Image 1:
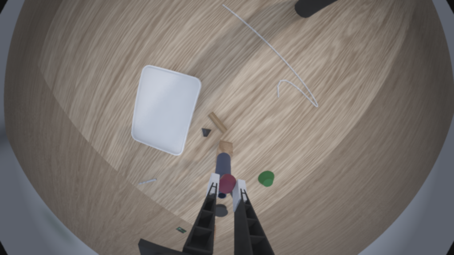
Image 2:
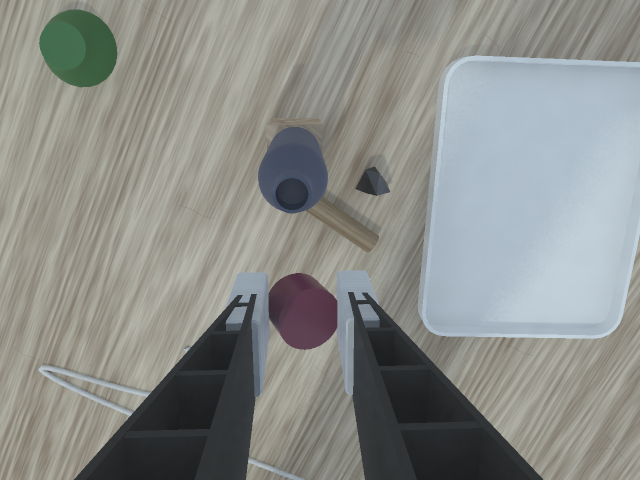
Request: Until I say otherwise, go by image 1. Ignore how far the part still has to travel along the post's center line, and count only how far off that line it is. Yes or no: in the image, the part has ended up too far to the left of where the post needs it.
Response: No

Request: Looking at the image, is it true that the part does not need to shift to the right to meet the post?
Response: Yes

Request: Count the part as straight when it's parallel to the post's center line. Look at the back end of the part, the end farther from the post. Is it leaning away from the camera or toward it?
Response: Toward it

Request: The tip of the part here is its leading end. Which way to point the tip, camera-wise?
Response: Toward the camera.

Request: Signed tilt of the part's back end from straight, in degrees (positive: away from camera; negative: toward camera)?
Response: -6°

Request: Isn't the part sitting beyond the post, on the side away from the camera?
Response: No

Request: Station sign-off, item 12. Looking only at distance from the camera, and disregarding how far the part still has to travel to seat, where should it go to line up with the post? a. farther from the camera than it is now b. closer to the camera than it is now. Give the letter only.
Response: a

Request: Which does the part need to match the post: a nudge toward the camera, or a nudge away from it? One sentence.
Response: It needs a nudge away from the camera.

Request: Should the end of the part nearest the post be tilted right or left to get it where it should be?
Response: left

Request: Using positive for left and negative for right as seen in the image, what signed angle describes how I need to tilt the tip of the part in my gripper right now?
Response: 19°

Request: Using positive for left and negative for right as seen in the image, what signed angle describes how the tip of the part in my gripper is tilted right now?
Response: -19°
